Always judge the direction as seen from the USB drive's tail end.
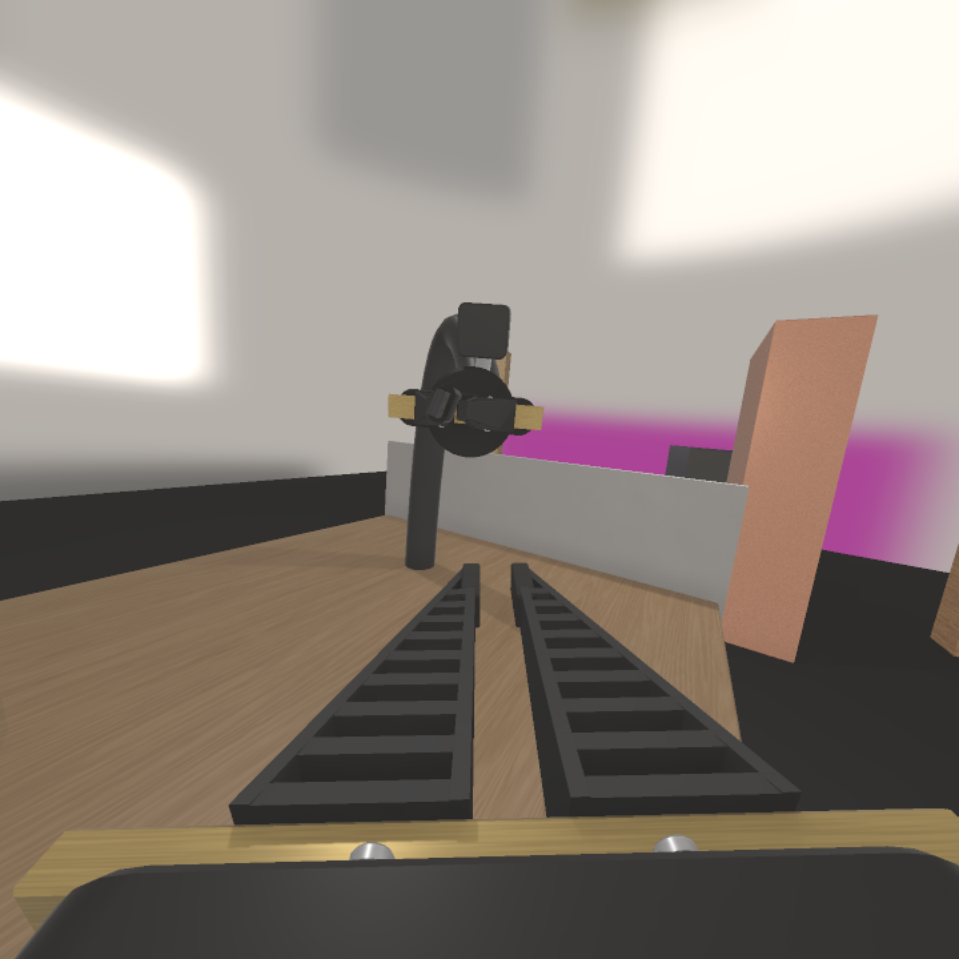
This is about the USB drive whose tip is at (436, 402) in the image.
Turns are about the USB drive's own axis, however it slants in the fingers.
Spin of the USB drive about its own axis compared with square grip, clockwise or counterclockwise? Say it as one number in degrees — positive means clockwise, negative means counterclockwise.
-18
